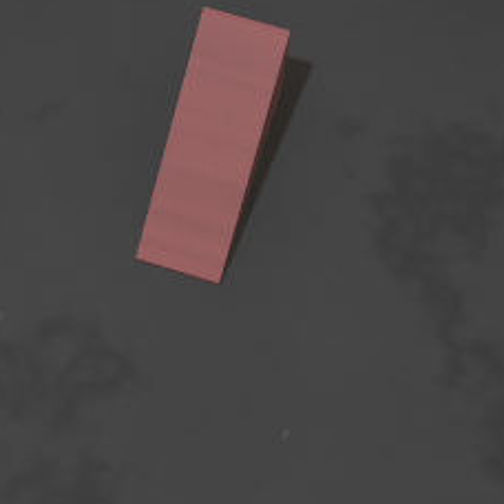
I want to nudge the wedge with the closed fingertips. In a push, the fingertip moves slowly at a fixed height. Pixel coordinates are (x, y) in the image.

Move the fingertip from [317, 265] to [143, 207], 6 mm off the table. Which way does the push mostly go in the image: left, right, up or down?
left

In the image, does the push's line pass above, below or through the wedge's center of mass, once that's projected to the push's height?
Below it

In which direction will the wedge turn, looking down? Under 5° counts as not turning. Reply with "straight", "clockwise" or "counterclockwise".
clockwise
